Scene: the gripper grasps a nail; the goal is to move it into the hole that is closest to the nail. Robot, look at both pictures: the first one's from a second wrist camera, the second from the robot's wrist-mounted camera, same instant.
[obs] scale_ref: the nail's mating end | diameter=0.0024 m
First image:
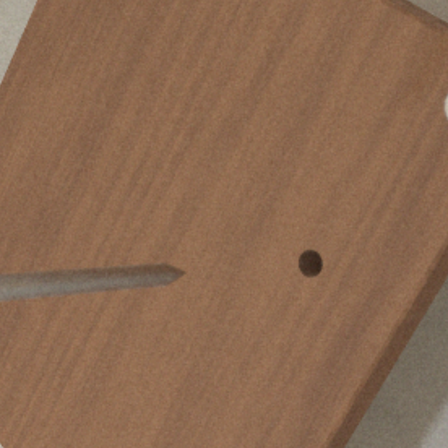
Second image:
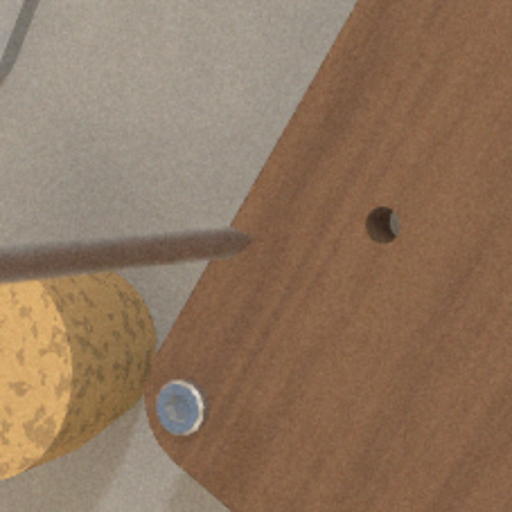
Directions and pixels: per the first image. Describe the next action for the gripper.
It's lined up and straight, so push it straight in.
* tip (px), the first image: (184, 272)
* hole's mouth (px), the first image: (310, 263)
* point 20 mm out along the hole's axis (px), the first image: (213, 270)
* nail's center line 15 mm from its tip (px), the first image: (92, 280)
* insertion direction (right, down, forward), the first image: [0.67, 0.04, 0.75]
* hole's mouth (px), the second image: (382, 225)
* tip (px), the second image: (252, 239)
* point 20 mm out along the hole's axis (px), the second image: (282, 236)
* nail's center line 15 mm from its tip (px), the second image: (147, 250)
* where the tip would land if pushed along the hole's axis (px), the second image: (382, 225)
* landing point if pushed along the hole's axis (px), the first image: (310, 263)
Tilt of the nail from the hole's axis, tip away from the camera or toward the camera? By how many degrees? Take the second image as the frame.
toward, 1°
